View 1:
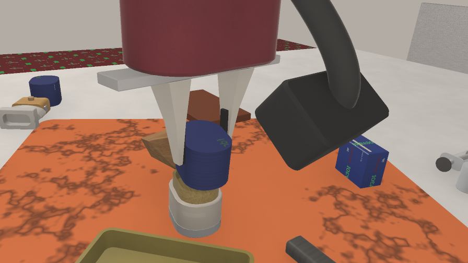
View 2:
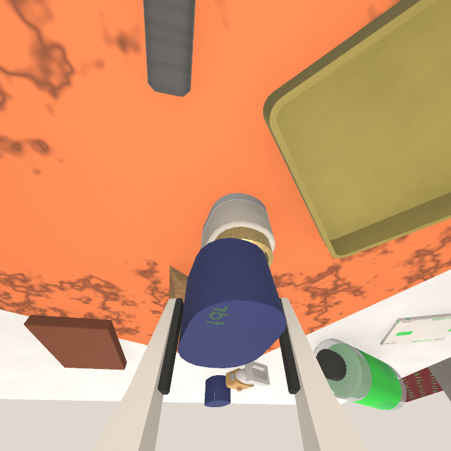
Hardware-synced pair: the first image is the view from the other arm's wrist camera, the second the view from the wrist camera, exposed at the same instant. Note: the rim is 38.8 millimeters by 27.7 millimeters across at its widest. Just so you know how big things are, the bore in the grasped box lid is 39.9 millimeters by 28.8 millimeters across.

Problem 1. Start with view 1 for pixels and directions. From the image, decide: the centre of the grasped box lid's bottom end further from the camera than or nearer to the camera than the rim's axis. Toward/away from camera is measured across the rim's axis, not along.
Further
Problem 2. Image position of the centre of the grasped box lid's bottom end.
[201, 171]
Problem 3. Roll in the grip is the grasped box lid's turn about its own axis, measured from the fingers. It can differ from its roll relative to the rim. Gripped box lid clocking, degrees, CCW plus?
-21°
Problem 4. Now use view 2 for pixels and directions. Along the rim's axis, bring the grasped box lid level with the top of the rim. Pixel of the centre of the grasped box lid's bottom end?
[225, 269]
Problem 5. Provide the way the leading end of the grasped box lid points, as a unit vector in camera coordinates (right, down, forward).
[-0.06, -0.56, 0.83]
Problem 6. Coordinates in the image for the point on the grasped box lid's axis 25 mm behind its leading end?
[229, 328]
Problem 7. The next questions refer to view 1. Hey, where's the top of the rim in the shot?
[195, 178]
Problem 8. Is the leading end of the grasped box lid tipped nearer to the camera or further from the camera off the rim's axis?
Further
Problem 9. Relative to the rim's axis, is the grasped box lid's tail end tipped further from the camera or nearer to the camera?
Nearer
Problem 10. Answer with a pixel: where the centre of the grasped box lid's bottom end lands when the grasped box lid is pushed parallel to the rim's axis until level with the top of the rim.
[201, 175]
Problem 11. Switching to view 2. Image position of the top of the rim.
[236, 269]
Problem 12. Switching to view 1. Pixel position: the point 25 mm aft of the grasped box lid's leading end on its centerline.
[203, 140]
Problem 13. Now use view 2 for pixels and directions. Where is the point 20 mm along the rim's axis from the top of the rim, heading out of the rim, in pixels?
[239, 309]
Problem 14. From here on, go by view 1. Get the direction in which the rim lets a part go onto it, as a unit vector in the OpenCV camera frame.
[-0.07, 0.92, 0.40]
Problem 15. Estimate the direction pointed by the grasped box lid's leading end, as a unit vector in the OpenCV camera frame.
[-0.10, 0.87, 0.48]
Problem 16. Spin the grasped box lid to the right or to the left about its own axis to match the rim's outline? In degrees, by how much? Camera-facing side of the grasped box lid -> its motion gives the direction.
Left, 2°
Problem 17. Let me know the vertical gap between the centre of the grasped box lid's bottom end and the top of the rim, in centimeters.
0.32 cm
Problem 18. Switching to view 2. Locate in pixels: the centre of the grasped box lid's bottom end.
[225, 274]
